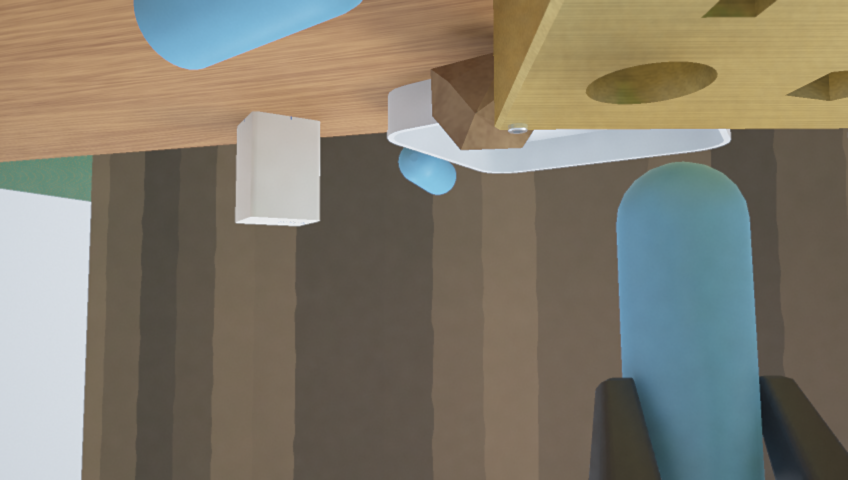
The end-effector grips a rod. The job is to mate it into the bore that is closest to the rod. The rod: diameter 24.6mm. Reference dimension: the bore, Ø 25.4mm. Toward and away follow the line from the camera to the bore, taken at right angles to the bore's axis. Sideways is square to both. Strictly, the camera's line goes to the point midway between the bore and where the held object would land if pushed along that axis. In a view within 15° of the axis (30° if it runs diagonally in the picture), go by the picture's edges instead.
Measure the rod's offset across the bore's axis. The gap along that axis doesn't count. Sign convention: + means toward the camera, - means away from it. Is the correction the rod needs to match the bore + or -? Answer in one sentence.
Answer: The correction is +.

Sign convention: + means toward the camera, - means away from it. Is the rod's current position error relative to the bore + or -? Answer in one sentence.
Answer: The error is -.

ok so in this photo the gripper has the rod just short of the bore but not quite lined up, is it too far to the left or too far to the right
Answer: too far to the right
